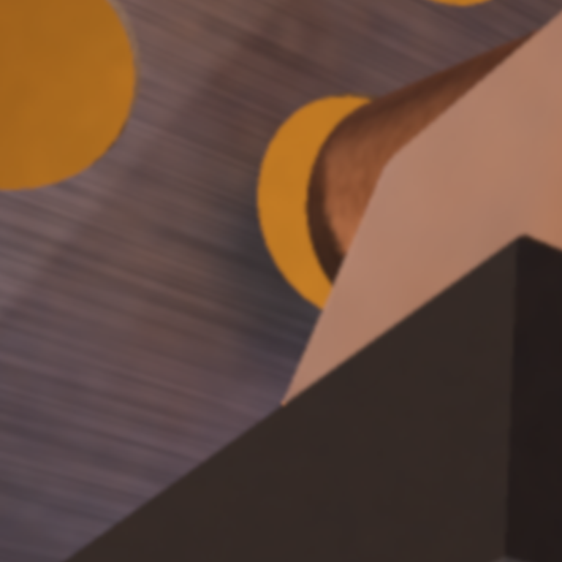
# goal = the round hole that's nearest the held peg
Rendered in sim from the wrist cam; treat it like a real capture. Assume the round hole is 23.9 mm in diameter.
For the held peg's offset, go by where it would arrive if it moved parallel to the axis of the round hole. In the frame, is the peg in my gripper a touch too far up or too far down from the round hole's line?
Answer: down
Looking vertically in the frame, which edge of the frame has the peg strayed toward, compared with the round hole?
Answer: The bottom edge
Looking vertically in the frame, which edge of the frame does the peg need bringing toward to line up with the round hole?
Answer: The top edge
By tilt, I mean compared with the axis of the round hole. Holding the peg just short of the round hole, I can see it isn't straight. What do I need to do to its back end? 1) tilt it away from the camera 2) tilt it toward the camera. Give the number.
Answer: 1
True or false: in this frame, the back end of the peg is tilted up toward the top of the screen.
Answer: False
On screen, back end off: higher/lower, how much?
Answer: Lower, 3.3°
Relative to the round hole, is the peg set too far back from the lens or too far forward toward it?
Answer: Too far forward toward the lens, 2 mm.
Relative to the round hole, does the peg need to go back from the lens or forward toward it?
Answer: Back from the lens, 2 mm.
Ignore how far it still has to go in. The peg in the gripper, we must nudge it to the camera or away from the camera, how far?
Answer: Away from the camera, 2 mm.
